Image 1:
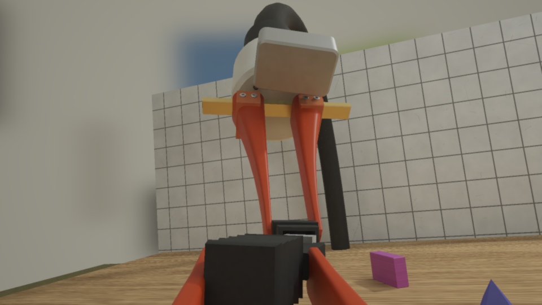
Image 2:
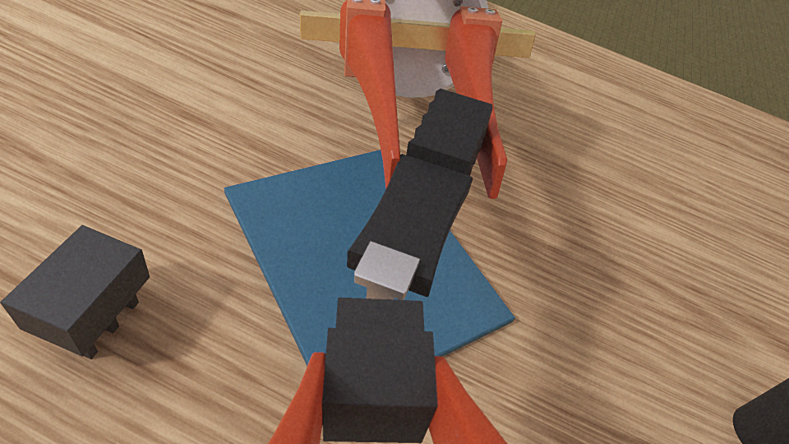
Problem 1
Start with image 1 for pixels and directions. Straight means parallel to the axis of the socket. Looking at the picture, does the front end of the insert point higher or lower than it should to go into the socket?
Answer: lower

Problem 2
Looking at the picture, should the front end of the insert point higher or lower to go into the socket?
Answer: higher

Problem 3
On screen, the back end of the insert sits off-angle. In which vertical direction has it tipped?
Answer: Up

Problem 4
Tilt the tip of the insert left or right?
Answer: Left

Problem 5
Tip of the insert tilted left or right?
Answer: Right
